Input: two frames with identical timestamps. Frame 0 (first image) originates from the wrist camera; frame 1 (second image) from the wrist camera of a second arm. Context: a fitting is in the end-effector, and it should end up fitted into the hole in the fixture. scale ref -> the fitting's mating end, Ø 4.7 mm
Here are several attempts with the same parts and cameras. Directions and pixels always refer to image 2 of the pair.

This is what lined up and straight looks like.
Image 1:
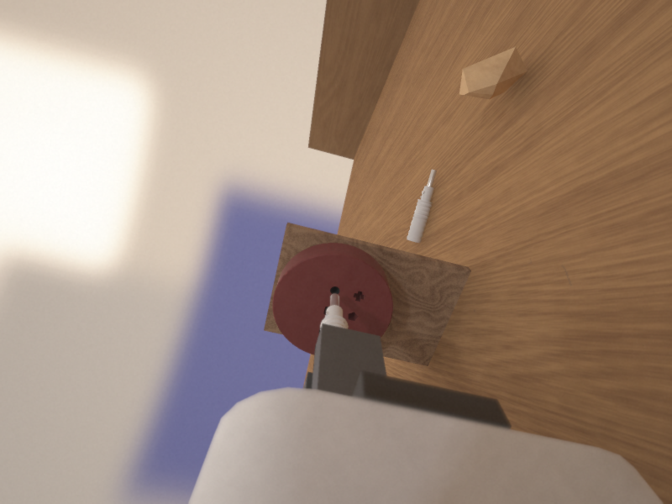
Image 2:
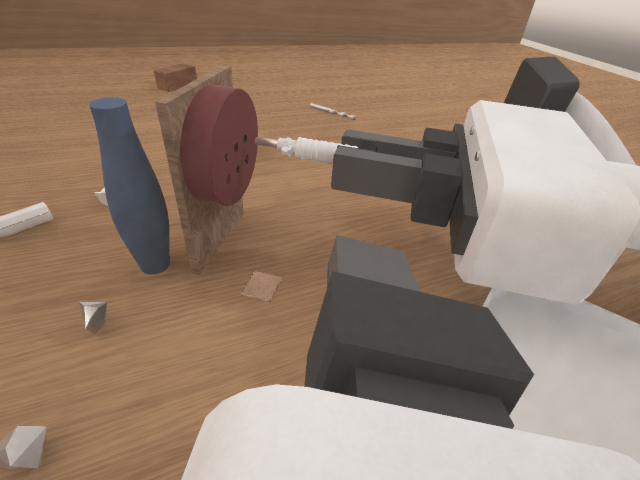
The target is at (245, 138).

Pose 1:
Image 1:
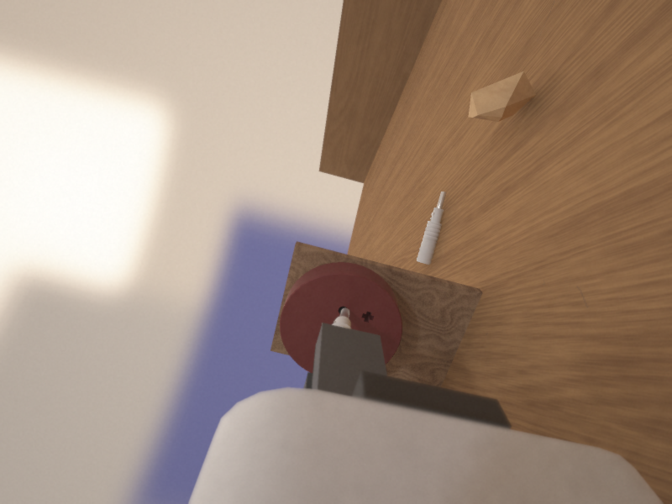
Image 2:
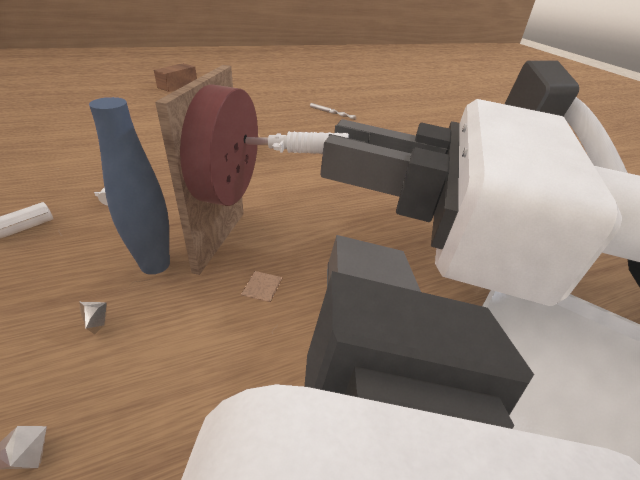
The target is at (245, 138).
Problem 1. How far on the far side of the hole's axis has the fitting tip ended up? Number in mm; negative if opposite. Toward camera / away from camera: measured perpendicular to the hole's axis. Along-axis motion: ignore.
+1
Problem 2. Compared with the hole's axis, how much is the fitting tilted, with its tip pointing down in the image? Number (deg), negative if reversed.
+7
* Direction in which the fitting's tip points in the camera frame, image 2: [-0.99, -0.07, 0.14]

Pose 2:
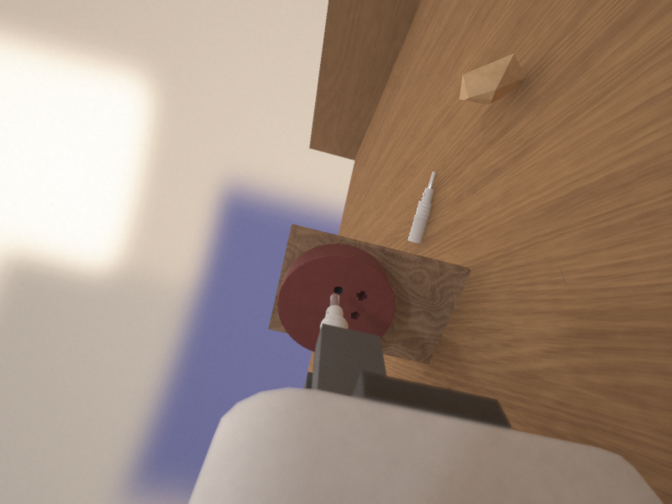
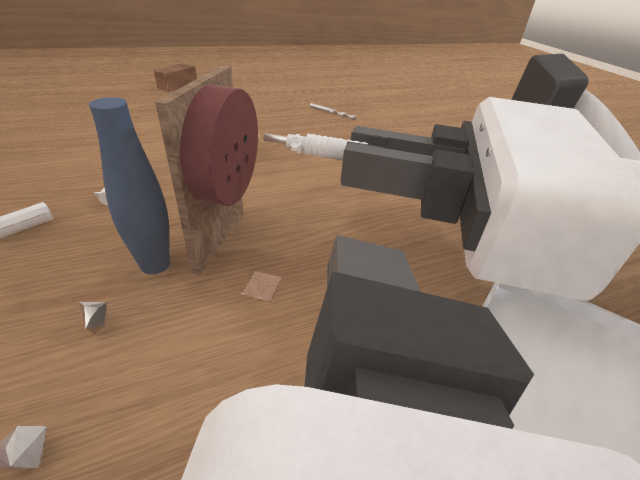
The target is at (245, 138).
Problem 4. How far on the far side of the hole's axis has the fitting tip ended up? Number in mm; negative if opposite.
+1
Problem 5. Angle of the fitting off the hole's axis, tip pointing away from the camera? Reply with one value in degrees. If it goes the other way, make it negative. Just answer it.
0
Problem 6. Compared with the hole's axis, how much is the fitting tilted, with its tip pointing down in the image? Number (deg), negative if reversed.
0
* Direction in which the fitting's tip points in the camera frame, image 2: [-0.97, -0.19, 0.13]

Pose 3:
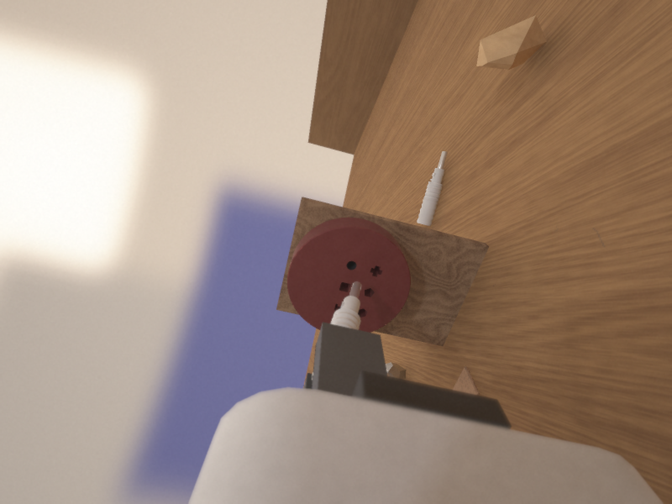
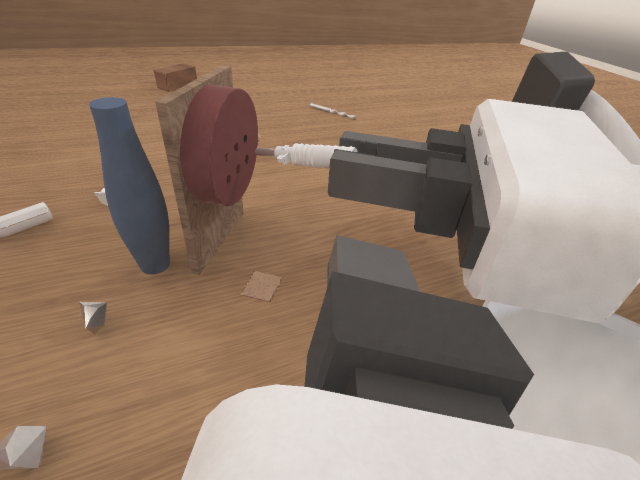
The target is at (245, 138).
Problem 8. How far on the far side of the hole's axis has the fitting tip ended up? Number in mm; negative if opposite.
-3
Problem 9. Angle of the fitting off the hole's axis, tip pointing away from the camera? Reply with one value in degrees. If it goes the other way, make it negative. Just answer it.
+15
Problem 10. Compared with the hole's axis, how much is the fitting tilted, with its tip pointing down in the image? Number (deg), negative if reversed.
+5
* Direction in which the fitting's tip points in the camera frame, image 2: [-0.91, -0.15, 0.38]
